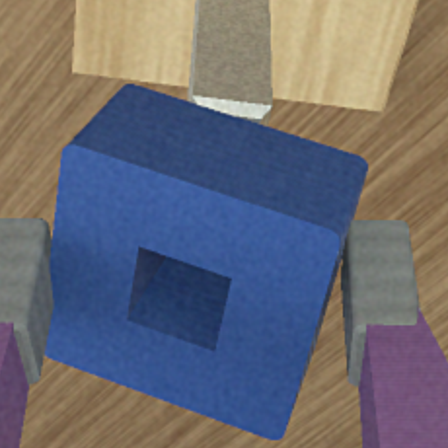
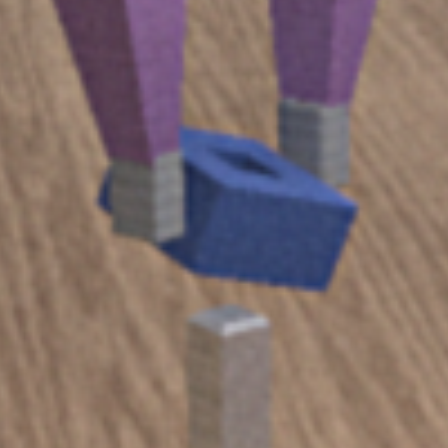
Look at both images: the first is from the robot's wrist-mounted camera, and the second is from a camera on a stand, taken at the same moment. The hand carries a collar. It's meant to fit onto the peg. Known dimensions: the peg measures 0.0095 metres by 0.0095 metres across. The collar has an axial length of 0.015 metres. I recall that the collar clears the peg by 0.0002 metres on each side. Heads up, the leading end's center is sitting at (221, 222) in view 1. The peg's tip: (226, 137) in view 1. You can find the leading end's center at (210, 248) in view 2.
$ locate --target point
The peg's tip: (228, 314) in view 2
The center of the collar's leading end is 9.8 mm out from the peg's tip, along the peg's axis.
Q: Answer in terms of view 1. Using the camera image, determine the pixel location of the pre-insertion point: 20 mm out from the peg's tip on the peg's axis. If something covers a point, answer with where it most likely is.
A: (223, 262)
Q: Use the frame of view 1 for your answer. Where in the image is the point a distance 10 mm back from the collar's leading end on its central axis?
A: (193, 272)
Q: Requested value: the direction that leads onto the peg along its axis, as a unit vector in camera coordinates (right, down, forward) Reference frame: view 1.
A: [0.00, -0.63, 0.77]
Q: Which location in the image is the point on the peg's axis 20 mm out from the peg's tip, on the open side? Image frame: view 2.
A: (228, 193)
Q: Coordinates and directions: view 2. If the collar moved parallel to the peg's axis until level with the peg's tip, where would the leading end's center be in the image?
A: (210, 306)
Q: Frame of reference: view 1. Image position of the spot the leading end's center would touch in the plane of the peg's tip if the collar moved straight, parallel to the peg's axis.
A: (223, 165)
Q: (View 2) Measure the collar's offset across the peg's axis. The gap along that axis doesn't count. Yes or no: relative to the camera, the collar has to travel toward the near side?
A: Yes
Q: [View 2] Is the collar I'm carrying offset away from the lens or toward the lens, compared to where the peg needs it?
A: It's offset away from the lens.
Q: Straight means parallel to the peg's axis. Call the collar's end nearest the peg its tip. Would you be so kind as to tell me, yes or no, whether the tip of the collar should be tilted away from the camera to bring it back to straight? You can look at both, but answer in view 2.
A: Yes
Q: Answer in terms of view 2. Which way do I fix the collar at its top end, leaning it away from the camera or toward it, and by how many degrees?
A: Toward the camera, 4°
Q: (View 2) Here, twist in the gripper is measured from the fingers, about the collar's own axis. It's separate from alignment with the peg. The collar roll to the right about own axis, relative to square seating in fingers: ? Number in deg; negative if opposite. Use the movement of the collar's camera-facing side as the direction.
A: -11
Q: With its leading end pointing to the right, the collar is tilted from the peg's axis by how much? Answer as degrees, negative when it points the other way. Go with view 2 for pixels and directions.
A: -20
